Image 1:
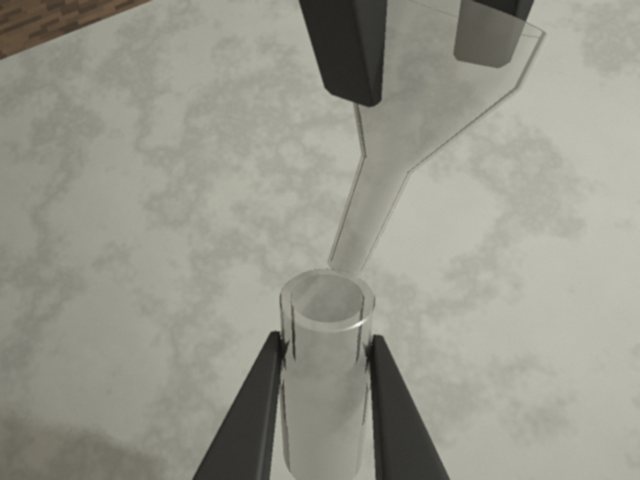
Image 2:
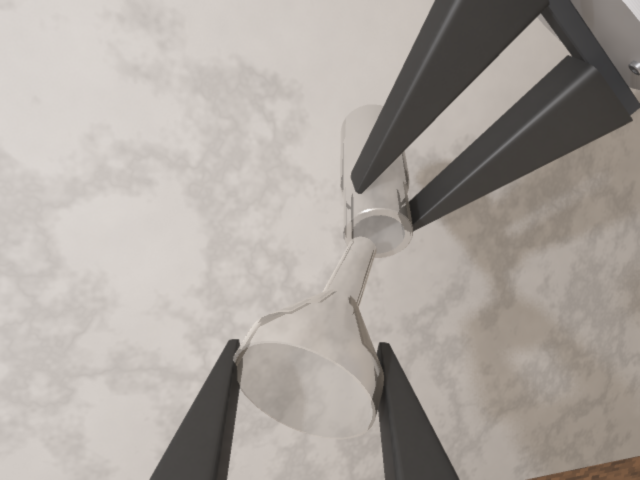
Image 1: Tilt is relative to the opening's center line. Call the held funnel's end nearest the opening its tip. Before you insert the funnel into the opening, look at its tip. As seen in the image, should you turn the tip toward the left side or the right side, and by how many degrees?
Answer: The right side, 16 degrees

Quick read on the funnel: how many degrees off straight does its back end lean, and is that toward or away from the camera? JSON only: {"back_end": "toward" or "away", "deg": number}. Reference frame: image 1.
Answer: {"back_end": "away", "deg": 7}

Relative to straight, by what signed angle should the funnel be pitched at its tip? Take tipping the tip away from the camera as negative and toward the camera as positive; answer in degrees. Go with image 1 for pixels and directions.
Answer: -7°

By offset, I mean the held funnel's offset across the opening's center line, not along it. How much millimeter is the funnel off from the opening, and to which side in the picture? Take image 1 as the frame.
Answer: 4.6 mm to the right

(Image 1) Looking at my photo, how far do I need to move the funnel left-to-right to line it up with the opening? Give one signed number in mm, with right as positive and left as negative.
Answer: -4.6 mm

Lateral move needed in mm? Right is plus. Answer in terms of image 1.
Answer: -4.6 mm

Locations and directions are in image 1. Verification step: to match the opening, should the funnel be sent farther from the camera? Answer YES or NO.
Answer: NO

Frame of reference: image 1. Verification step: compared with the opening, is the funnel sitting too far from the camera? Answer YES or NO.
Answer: YES

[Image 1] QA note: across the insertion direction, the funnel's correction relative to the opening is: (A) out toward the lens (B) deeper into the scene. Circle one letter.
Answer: A
